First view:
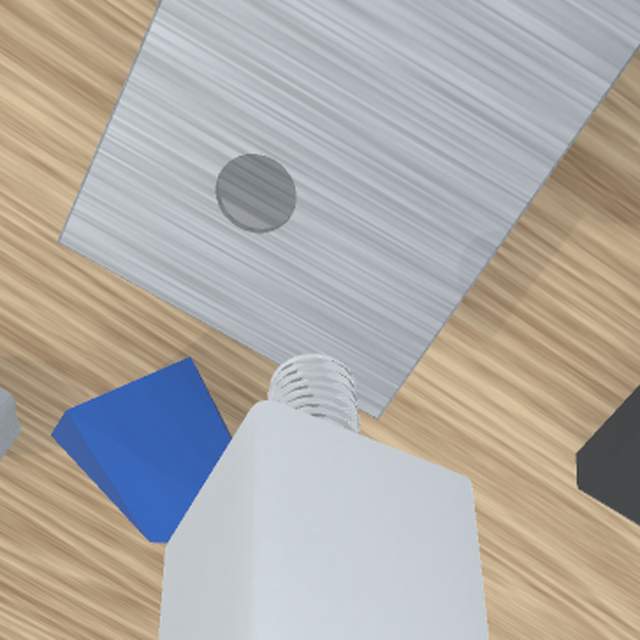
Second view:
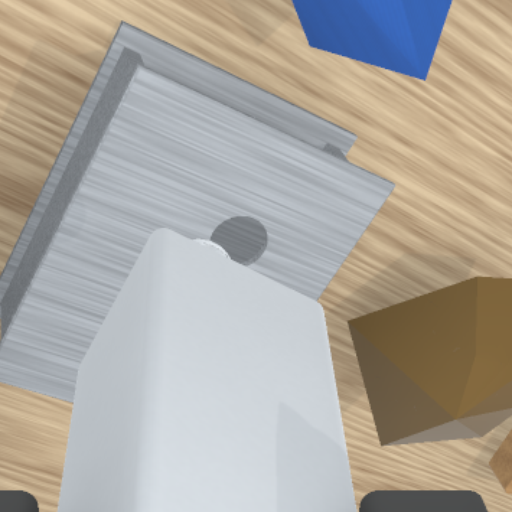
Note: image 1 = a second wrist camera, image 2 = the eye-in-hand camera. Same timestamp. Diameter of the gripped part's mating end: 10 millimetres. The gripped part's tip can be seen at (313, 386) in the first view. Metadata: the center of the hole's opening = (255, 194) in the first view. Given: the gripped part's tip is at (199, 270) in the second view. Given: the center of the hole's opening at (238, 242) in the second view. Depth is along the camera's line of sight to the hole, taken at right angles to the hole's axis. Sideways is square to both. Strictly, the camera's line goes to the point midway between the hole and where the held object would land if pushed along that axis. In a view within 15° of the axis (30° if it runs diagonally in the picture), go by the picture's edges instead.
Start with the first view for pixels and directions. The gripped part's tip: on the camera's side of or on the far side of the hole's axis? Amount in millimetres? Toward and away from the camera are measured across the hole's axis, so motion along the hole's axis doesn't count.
far side, 6.0 mm
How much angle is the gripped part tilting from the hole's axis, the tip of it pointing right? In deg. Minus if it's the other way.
-13
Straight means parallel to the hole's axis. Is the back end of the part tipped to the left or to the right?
right
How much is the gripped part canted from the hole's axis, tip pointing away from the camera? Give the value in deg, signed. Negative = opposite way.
-3
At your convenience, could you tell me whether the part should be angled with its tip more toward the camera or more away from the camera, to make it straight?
Away
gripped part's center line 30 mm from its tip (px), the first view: (315, 588)
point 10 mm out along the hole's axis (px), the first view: (237, 223)
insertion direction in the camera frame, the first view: [0.18, -0.53, 0.83]
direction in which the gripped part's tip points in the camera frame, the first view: [-0.01, -0.65, 0.76]
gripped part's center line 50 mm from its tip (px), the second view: (198, 494)
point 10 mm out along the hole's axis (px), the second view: (251, 272)
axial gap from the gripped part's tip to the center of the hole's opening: 26.5 mm
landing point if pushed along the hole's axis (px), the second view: (169, 185)
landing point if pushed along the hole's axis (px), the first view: (348, 287)
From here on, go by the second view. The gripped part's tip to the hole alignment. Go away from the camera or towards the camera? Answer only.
away
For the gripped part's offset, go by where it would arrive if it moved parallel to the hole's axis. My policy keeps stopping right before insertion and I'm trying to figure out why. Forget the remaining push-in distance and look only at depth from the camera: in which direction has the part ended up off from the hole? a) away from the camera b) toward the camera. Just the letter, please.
b
